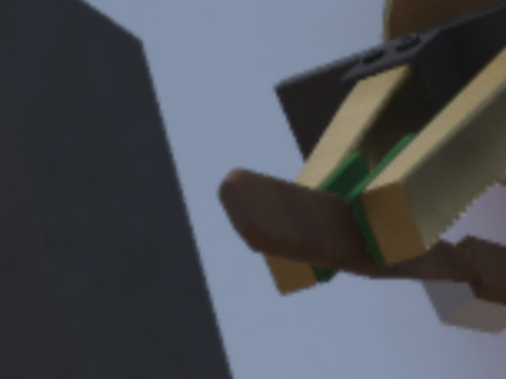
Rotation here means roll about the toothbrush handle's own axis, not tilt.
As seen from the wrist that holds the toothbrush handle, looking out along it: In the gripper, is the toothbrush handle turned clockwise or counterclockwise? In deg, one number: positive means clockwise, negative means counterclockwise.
+19
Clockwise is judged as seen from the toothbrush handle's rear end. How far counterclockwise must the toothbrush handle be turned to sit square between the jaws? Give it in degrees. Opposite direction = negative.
+19
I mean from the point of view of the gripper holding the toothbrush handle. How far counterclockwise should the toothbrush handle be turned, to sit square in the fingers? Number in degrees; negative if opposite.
+19
